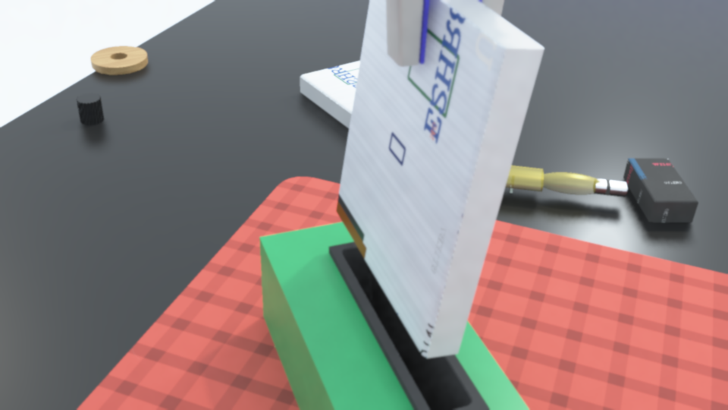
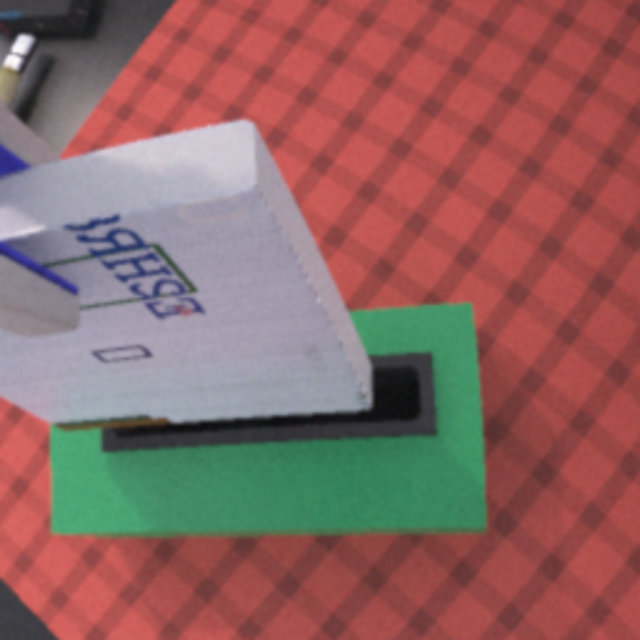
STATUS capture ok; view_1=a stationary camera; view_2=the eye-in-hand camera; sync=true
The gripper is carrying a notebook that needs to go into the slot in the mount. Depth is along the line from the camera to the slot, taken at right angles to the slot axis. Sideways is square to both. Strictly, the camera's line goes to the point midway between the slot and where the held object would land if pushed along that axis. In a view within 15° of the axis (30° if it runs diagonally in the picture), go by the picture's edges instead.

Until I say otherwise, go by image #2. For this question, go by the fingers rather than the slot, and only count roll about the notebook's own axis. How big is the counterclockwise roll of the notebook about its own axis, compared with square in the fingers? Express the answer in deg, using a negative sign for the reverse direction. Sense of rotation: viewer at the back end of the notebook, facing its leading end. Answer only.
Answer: 0
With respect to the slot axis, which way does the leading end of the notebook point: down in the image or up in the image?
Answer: Down
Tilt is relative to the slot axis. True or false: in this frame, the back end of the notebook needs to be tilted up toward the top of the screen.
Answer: False
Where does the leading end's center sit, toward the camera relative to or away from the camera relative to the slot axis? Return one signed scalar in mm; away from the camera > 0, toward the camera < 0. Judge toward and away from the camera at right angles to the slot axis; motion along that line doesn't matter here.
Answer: 9.1
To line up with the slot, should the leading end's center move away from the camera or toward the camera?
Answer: Toward
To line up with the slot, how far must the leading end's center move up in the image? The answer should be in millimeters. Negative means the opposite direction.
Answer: 6.0
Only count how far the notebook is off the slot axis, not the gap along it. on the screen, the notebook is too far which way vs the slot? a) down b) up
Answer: a
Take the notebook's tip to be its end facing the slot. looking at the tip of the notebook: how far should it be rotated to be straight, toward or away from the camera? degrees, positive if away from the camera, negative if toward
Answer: +4°
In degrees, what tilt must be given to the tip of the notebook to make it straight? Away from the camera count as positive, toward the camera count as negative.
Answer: +4°
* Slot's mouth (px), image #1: x=399, y=317
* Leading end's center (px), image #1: x=390, y=273
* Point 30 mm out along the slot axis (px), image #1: x=404, y=250
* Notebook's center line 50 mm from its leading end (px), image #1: x=416, y=151
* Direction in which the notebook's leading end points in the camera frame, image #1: [-0.15, 0.85, 0.51]
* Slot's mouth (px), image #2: x=258, y=402
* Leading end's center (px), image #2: x=207, y=396
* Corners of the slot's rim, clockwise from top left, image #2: x=111, y=390, x=418, y=366, x=421, y=419, x=112, y=438
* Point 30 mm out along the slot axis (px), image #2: x=225, y=380
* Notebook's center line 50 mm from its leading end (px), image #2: x=129, y=325
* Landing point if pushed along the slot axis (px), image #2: x=221, y=404
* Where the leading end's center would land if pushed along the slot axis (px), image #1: x=388, y=298
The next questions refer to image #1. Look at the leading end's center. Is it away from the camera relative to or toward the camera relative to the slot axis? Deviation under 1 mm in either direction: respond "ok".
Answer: Away
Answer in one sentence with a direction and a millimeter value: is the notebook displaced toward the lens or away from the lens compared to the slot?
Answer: It is displaced 10.0 mm away from the lens.
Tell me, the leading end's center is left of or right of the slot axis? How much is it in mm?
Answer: Left, 4.4 mm
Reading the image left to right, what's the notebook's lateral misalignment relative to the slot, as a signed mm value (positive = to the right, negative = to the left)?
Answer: -4.4 mm
